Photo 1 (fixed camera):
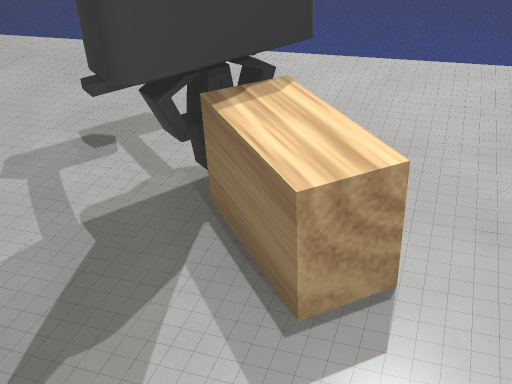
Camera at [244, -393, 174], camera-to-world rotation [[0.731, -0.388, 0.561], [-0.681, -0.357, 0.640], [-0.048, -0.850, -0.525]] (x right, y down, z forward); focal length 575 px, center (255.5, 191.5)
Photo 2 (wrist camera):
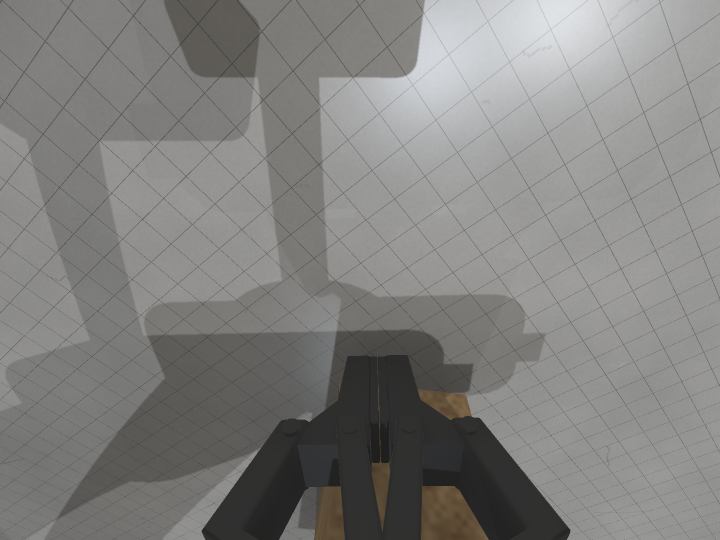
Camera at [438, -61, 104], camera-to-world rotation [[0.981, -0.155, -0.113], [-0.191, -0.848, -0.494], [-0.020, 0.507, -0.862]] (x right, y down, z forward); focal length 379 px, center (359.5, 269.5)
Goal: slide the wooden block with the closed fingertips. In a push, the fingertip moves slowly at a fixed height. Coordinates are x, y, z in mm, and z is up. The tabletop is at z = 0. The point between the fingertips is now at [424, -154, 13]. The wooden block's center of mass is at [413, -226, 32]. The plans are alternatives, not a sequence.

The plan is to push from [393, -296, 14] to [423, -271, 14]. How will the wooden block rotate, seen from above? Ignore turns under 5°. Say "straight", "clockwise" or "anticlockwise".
anticlockwise

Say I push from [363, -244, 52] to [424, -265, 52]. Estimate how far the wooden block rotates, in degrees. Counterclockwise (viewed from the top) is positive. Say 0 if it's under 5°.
51
